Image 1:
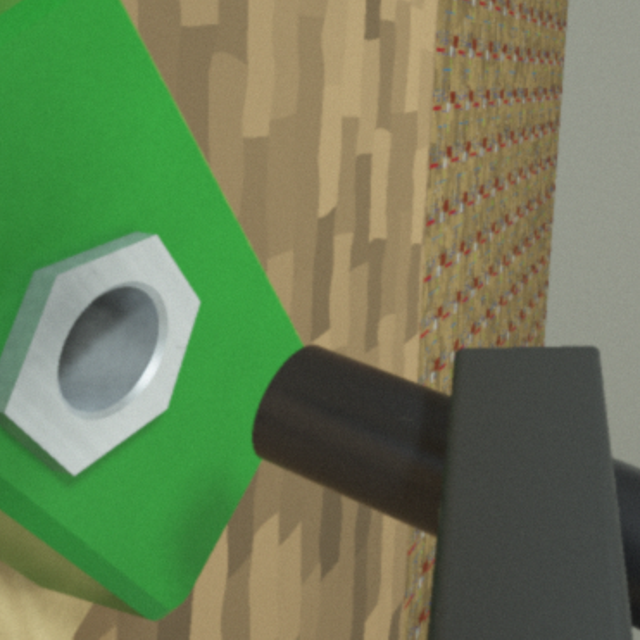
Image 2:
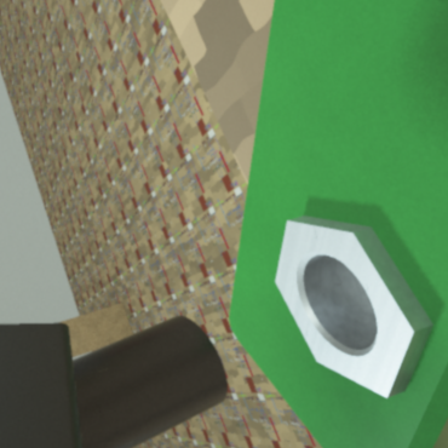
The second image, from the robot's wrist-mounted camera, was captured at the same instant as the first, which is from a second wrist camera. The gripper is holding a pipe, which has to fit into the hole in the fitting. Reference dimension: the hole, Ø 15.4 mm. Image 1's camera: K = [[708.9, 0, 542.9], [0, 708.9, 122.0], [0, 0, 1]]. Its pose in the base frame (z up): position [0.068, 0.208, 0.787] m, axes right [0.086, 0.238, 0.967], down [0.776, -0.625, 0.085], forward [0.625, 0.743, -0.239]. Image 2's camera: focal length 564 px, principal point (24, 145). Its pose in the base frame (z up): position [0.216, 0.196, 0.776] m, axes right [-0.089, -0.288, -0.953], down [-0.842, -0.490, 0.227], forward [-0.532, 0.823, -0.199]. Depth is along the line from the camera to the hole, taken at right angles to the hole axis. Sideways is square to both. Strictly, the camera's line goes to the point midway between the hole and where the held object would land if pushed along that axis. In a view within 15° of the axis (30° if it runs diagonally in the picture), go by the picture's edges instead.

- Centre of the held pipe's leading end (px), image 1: (292, 401)
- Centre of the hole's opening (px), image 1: (117, 348)
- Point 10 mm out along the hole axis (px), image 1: (184, 361)
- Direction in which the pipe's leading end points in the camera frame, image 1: [-0.93, -0.22, 0.30]
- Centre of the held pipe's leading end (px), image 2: (195, 359)
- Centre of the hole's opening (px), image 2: (333, 302)
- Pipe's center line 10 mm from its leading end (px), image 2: (139, 385)
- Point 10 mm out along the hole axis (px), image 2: (279, 320)
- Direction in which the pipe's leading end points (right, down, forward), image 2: [0.91, -0.24, 0.35]
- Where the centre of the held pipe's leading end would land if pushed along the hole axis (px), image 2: (342, 309)
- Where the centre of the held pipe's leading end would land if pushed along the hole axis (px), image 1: (109, 363)

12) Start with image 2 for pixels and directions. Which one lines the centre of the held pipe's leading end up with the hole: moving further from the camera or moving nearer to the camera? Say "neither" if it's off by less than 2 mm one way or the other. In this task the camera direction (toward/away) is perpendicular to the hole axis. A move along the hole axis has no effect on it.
neither

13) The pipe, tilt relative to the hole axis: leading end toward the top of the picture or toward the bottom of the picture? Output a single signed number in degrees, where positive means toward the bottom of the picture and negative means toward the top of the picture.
-5

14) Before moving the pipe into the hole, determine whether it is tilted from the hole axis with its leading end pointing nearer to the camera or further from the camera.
Further

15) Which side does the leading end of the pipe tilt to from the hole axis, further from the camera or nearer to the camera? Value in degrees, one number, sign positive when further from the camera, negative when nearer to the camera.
7
